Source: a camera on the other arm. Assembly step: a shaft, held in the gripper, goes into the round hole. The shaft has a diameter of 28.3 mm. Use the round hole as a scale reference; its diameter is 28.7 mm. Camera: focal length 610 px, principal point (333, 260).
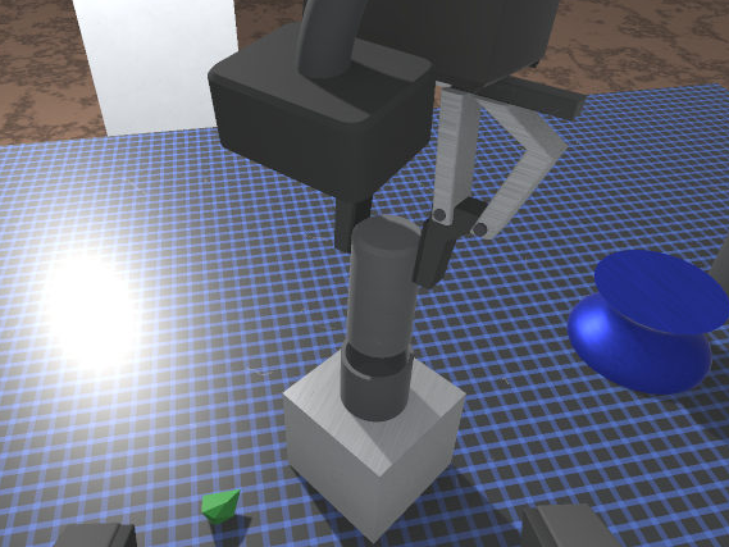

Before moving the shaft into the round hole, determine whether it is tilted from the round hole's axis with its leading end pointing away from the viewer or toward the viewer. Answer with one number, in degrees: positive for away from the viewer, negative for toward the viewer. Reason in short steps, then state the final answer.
Leading end at (378, 337)
50 mm back along its center line: (387, 244)
If it were straight, that would be at (384, 248)
The difference has a component of 3.8 px away from the viewer
At about 1.59 px/mm, that's 3.8 / 1.59 = 2.4 mm
Its upper end leans asin(2.4 / 50) = 3° that way, so its leading end points toward the viewer
Answer: -3

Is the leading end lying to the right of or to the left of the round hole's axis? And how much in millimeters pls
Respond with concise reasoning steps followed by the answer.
Leading end at (378, 337), round hole at (377, 352)
Gap along the axis ≈ 9.6 mm
Pushed straight in, it lands at (377, 352)
Its miss has a component of 0.1 px to the left
Scale that way ≈ 2.24 px/mm
Offset = 0.1 / 2.24 = 0.0 mm
Answer: 0.0 mm

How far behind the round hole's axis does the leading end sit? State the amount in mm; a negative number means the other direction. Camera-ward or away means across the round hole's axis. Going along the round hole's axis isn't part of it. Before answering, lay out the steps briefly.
Leading end at (378, 337), round hole at (377, 352)
Gap along the axis ≈ 9.6 mm
Pushed straight in, it lands at (377, 352)
Its miss has a component of 0.0 px away from the viewer
Scale that way ≈ 1.67 px/mm
Offset = 0.0 / 1.67 = 0.0 mm
Answer: 0.0

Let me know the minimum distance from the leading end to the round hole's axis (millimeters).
0.0 mm
